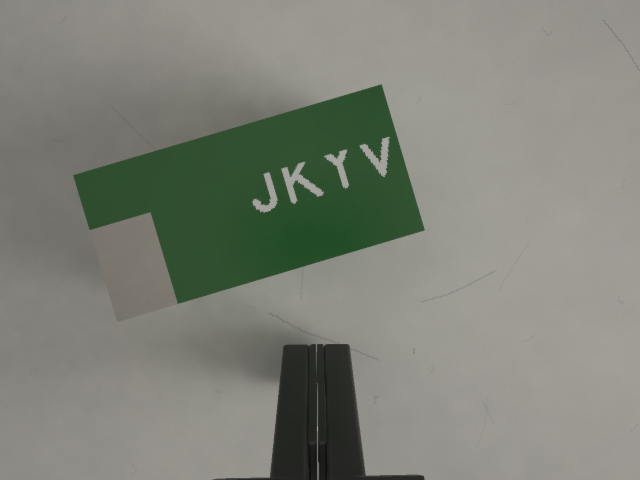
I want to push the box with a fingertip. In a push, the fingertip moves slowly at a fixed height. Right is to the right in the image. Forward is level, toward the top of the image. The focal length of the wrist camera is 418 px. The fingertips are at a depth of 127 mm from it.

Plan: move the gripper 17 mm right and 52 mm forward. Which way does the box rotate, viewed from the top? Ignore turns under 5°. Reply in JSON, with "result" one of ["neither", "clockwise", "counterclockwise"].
{"result": "counterclockwise"}

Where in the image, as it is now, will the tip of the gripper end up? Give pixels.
(372, 193)
